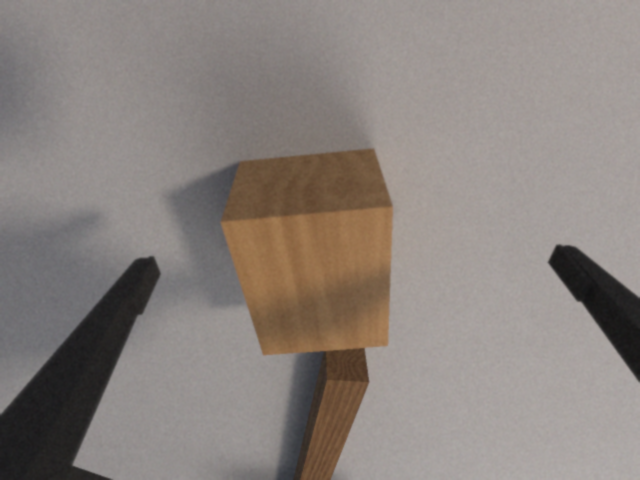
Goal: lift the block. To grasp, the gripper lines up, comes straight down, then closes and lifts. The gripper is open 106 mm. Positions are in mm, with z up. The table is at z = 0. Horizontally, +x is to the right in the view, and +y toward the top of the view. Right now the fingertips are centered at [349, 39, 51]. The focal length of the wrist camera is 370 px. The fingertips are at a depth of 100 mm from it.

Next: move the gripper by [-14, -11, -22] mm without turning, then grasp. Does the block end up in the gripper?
Yes.

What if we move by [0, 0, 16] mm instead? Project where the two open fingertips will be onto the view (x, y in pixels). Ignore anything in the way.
[136, 310] and [585, 297]

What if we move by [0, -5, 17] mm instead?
[141, 326] and [578, 313]

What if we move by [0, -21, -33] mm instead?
[201, 248] and [484, 240]
